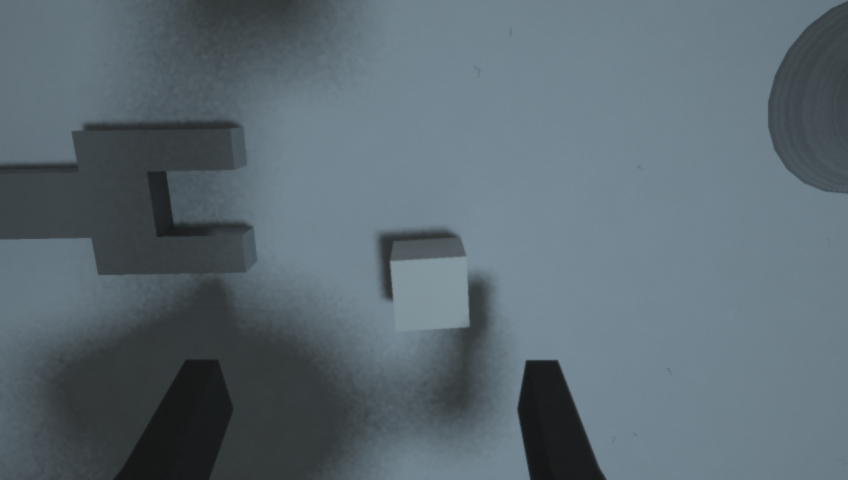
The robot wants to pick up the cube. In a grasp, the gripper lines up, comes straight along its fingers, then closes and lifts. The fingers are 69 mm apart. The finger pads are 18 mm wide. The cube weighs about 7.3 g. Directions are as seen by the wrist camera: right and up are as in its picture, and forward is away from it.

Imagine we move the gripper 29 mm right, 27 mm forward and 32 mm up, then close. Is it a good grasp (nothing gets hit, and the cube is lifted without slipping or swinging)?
Yes.

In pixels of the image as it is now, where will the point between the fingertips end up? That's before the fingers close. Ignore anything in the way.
(484, 245)

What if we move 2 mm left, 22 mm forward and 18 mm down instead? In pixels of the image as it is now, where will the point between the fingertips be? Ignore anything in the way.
(376, 427)
